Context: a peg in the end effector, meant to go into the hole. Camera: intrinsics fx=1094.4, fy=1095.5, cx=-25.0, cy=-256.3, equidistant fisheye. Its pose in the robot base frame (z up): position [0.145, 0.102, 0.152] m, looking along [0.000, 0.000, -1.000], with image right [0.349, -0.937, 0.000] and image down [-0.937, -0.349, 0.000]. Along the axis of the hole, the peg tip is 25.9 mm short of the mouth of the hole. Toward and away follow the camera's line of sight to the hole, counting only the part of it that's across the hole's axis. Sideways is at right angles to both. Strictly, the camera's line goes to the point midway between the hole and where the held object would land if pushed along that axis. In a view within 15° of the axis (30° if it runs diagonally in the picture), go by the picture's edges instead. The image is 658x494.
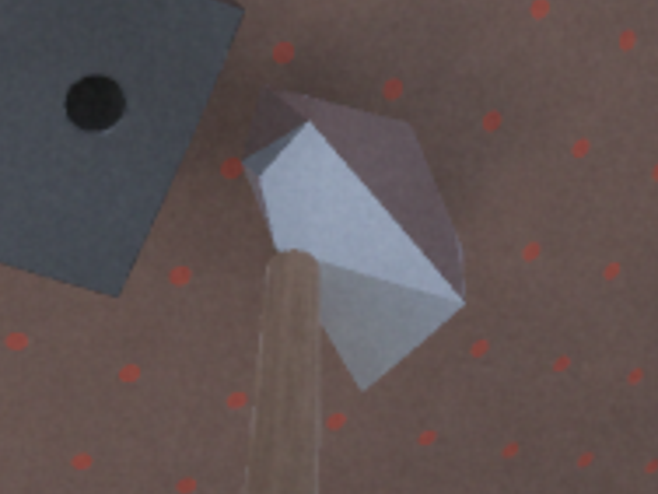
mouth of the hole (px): (96, 105)
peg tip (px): (293, 272)
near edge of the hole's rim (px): (83, 79)
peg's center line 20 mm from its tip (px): (288, 370)
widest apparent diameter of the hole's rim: 61 px
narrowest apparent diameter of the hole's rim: 56 px
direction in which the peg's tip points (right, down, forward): [0.28, -0.08, 0.96]
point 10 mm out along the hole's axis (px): (104, 130)
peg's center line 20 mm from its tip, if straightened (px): (343, 356)
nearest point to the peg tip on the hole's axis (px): (120, 178)
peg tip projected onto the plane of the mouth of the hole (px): (243, 190)

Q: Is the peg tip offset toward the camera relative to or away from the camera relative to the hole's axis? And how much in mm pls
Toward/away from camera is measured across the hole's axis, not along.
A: 22 mm away

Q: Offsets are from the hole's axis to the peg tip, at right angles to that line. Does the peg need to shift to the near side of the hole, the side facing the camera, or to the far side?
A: near

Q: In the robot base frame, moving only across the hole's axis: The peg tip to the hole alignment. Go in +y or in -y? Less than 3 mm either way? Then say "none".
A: +y

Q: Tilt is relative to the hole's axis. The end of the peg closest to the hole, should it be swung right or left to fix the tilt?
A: It should be swung left.

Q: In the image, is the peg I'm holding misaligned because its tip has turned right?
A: Yes

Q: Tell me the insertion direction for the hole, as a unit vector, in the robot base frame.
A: [0.00, 0.00, -1.00]

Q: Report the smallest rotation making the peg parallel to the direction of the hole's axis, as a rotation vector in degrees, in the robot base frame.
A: [13, 10, 0]

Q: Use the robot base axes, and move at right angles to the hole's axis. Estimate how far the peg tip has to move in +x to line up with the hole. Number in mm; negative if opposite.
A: 5
